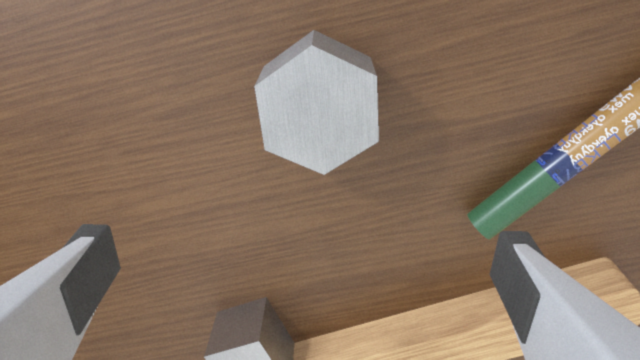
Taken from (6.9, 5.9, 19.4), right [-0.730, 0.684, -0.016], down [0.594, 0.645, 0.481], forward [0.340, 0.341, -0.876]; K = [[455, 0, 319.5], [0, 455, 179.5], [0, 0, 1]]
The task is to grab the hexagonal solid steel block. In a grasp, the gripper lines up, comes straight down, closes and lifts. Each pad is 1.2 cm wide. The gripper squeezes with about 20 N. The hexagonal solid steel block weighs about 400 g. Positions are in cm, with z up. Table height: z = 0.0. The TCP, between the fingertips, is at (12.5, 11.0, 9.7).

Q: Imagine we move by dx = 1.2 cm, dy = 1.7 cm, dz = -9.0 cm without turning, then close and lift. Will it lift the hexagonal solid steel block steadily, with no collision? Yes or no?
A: No

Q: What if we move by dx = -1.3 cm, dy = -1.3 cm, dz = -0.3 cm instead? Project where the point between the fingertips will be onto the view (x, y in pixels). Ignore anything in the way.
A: (305, 184)
